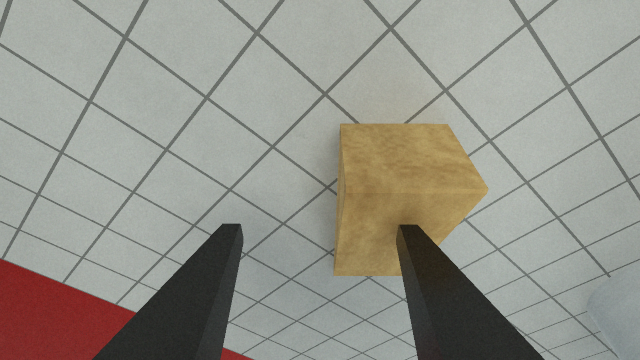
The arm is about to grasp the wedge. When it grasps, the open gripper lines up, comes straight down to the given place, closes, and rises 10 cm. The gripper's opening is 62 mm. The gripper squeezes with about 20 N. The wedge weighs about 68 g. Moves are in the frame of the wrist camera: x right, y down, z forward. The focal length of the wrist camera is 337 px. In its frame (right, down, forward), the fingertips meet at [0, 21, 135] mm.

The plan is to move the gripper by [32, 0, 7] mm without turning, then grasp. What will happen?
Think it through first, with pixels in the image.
Open fingertips: [321, 229] and [469, 230]
Their height above the table: 30 mm
Way in: clear.
The fingers overlap it by 3 mm from their tips.
Width at the pads: 45 mm
Once gripped, the pads press on it head-on.
Weight: about 68 g
Center of mass: [388, 209], 3 mm horizontally from the middle of where it's gripped
The pads can hold that.
Answer: It's held firmly, and lifts cleanly.

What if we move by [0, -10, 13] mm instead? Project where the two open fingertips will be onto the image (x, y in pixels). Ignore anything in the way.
[248, 203] and [390, 204]

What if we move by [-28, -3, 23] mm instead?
[194, 218] and [326, 219]

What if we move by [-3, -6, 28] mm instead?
[250, 211] and [378, 211]
